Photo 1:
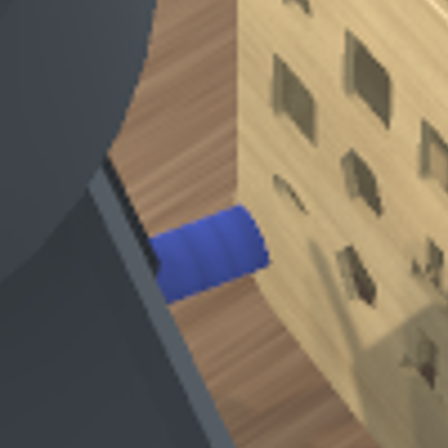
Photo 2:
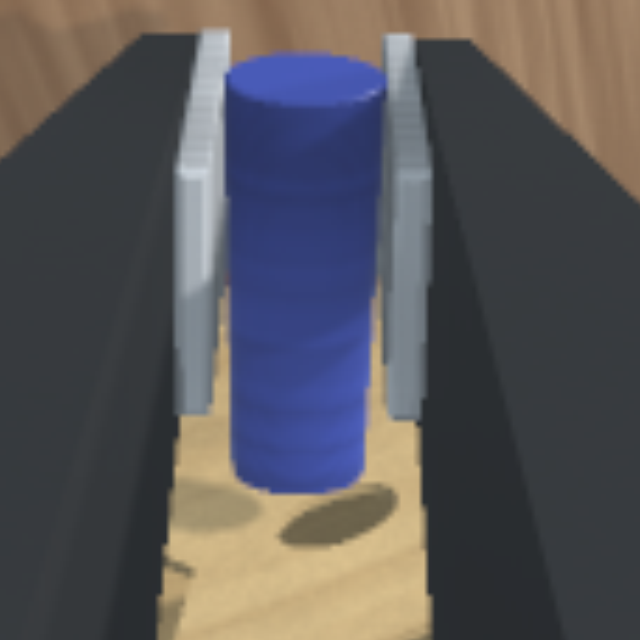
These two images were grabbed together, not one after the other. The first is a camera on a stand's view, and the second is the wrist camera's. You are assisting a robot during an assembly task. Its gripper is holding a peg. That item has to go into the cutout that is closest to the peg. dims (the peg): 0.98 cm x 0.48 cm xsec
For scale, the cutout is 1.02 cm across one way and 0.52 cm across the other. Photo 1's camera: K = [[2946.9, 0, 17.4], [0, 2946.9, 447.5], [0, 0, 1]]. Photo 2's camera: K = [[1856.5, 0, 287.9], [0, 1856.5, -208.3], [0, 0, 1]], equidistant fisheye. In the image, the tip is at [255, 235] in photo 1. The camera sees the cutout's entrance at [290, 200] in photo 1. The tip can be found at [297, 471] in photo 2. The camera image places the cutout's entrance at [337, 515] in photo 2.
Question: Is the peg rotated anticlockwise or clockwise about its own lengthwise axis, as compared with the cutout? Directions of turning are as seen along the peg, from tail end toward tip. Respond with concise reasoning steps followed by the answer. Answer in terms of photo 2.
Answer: Across its tip, its midline runs from [233, 469] to [362, 472]
Matched to the cutout, that would run from [238, 492] to [355, 449]
So it's rolled about 26° clockwise
=> Clockwise

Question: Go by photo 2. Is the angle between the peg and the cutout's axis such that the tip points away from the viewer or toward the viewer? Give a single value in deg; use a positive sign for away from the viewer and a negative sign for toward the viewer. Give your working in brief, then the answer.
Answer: If it were straight, the peg would be seen about 37° from end-on
It's seen about 36° from end-on
Its tail end leans 37 - 36 = 1° toward the viewer, so its tip points away from the viewer
=> 1

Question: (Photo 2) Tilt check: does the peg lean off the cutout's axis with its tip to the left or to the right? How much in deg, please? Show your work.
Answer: Tip at [297, 471]
30 mm back along its center line: [303, 195]
If it were straight, that would be at [297, 190]
The difference has a component of 6.1 px to the right
At about 15.79 px/mm, that's 6.1 / 15.79 = 0.4 mm
Its tail end leans asin(0.4 / 30) = 1° that way, so its tip points to the left
=> Left, 1°

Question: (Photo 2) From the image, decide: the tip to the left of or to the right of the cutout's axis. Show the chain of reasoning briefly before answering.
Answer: Tip at [297, 471], cutout at [337, 515]
Gap along the axis ≈ 7.6 mm
Pushed straight in, it lands at [297, 528]
Its miss has a component of 39.7 px to the left
Scale that way ≈ 12.88 px/mm
Offset = 39.7 / 12.88 = 3.1 mm
=> Left
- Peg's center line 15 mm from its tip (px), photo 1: [160, 270]
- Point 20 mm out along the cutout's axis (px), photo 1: [165, 250]
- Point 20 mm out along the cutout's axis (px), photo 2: [341, 353]
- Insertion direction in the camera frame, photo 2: [0.00, 0.84, 0.54]
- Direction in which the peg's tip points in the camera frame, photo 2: [-0.01, 0.83, 0.55]
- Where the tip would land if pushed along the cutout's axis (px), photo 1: [302, 216]
